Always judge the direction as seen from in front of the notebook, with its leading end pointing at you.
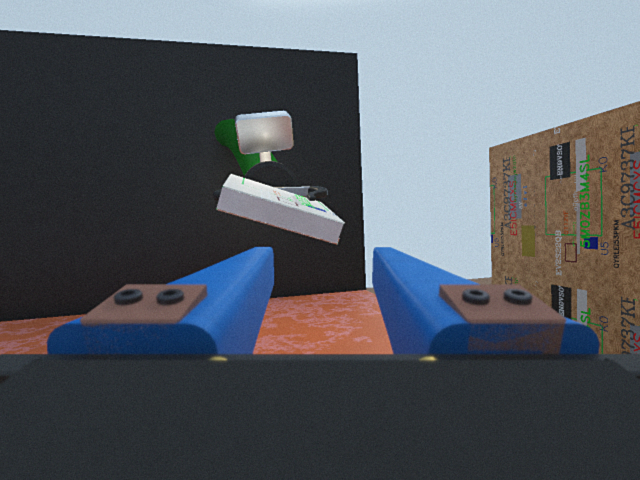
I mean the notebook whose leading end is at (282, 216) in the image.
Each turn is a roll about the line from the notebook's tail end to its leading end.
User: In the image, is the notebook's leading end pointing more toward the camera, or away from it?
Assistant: Toward

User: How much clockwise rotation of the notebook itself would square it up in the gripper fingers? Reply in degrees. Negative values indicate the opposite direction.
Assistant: -19

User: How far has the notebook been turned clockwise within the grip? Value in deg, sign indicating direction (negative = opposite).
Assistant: 19
